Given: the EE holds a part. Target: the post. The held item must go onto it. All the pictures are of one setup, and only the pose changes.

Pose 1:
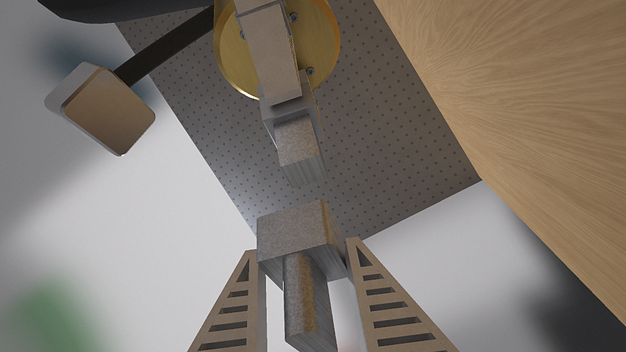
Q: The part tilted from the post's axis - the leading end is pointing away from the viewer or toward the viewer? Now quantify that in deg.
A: away, 5 deg
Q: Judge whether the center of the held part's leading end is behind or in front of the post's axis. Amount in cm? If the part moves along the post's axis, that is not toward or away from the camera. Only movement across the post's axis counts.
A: behind, 0.17 cm
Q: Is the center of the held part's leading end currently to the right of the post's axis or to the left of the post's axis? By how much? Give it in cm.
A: left, 0.59 cm
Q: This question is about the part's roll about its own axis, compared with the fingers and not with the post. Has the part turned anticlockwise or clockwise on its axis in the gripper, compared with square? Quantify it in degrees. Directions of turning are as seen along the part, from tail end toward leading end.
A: anticlockwise, 15 deg
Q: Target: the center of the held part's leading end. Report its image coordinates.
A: [301, 226]
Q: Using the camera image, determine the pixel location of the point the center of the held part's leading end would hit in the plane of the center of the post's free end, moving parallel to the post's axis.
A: [291, 178]

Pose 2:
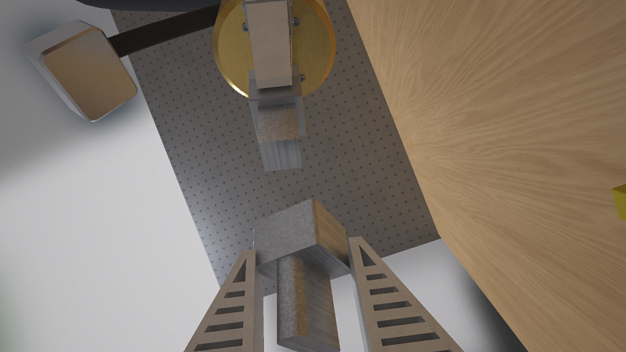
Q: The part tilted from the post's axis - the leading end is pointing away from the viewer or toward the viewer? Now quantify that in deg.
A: toward, 2 deg
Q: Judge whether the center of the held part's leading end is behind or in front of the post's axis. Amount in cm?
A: behind, 0.87 cm
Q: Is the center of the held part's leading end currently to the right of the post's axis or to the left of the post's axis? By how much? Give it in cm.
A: right, 0.54 cm
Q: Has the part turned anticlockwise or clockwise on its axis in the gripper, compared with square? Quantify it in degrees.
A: anticlockwise, 27 deg
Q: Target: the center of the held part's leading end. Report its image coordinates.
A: [300, 226]
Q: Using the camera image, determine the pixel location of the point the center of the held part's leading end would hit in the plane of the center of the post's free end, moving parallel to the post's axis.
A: [295, 169]

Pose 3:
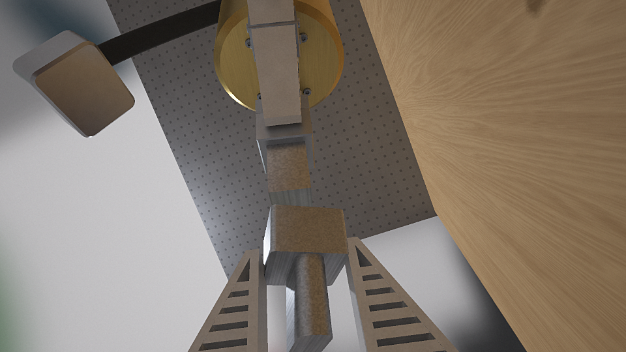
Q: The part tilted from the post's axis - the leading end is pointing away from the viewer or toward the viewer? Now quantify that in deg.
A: away, 3 deg
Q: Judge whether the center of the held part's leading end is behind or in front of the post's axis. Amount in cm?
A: in front, 0.28 cm
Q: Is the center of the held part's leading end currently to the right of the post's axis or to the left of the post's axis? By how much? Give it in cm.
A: right, 0.29 cm
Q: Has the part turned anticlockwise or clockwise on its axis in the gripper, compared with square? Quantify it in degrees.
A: clockwise, 15 deg
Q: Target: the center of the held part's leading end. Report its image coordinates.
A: [301, 225]
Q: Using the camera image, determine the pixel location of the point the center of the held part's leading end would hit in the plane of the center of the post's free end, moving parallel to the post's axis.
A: [298, 197]

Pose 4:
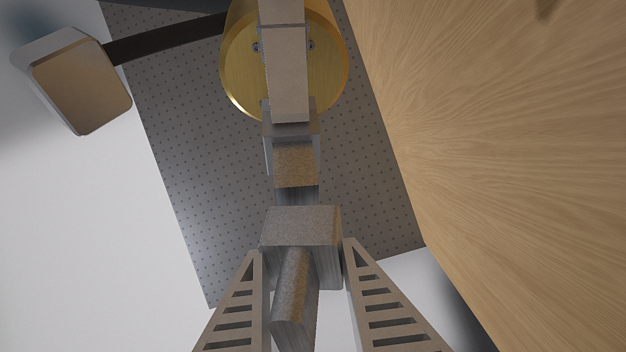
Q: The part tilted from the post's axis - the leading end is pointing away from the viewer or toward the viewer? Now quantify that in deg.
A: away, 8 deg
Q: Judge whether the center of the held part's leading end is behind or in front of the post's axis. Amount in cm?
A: behind, 0.55 cm
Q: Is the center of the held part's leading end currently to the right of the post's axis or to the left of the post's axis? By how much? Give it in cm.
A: right, 0.30 cm
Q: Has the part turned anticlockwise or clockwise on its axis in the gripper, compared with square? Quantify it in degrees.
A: anticlockwise, 4 deg
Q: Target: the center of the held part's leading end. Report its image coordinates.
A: [308, 228]
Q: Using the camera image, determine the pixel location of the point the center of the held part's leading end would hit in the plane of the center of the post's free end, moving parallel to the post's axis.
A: [305, 208]
